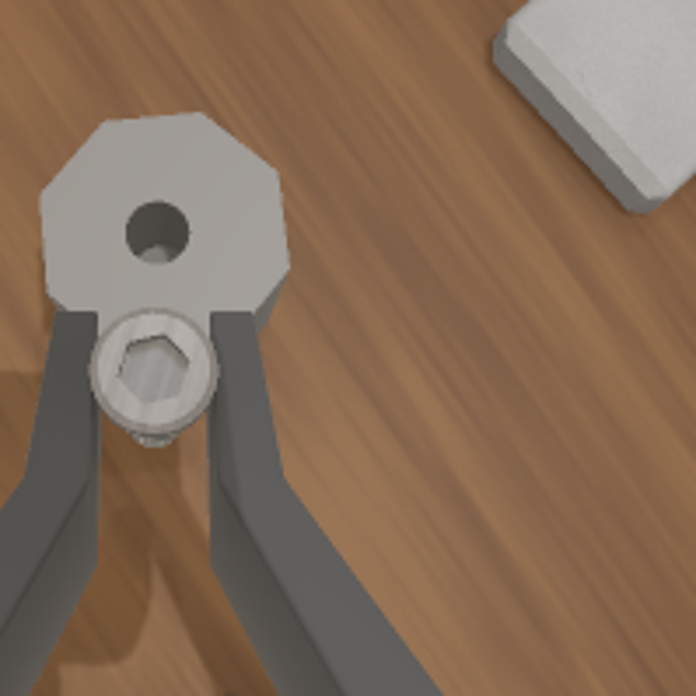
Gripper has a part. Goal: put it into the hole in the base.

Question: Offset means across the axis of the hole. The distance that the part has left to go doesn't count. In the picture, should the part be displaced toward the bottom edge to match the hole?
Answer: No
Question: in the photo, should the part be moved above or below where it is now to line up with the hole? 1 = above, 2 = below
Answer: 1
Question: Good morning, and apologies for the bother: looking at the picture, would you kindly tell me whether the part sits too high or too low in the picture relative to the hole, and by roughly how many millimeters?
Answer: Too low, by 25 mm
